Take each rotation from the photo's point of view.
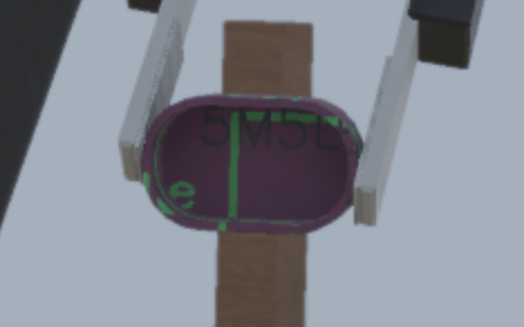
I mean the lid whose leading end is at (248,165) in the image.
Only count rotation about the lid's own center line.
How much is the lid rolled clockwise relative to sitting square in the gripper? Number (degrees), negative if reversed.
-9
